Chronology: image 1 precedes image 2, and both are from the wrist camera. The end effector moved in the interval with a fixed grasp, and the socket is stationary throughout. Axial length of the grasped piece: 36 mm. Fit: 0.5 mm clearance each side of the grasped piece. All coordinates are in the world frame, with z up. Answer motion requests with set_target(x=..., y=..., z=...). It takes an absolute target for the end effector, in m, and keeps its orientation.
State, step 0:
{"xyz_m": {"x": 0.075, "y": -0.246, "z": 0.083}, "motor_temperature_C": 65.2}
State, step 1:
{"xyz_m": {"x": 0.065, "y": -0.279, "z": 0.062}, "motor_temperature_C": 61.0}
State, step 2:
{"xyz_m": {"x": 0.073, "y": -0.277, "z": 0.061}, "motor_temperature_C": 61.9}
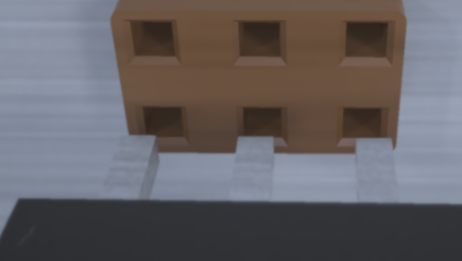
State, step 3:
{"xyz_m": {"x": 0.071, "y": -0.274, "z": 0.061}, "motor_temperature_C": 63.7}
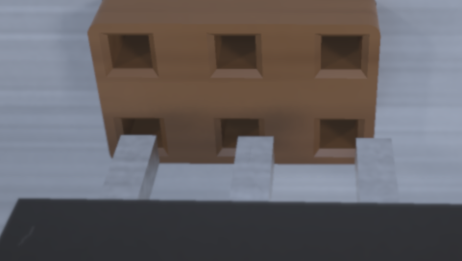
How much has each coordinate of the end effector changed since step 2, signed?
{"x": -0.002, "y": 0.003, "z": 0.000}

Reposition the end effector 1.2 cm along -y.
set_target(x=0.071, y=-0.286, z=0.061)
